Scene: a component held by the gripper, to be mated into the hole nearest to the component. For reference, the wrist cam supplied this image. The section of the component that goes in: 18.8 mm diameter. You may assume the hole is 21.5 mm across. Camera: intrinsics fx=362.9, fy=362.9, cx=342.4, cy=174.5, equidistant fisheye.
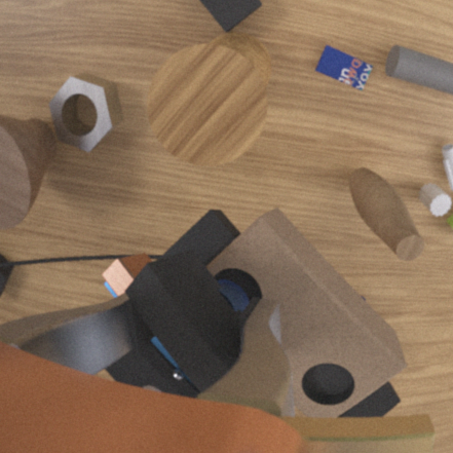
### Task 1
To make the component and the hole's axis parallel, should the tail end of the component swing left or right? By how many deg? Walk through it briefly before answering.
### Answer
Tip at (228, 303)
30 mm back along its center line: (180, 332)
If it were straight, that would be at (199, 336)
The difference has a component of 19.4 px left
At about 3.02 px/mm, that's 19.4 / 3.02 = 6.4 mm
Its tail end leans asin(6.4 / 30) = 12° that way, so its tip points right
Answer: right, 12°
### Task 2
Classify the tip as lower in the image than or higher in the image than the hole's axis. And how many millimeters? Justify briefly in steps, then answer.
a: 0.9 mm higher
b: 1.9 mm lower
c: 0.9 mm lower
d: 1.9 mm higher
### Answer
Tip at (228, 303), hole at (235, 294)
Gap along the axis ≈ 4.5 mm
Pushed straight in, it lands at (232, 299)
Its miss has a component of 4.7 px down in the image
Scale that way ≈ 2.45 px/mm
Offset = 4.7 / 2.45 = 1.9 mm
Answer: b
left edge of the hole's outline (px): (208, 292)
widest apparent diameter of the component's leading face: 48 px
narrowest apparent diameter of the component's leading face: 37 px
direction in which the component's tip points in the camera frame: [0.21, 0.00, 0.98]
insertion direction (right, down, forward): [0.00, 0.00, 1.00]
